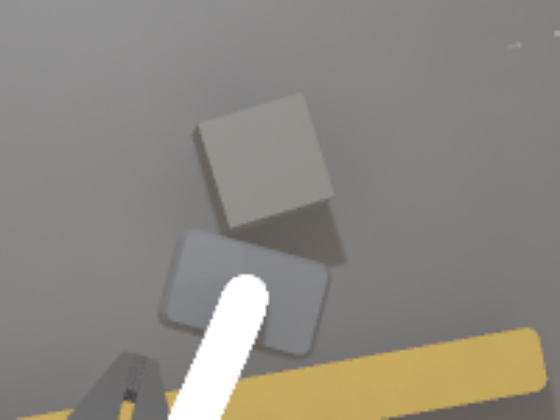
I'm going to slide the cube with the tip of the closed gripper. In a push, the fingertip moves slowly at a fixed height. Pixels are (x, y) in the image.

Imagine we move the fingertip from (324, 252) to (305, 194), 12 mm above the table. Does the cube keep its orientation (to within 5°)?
No
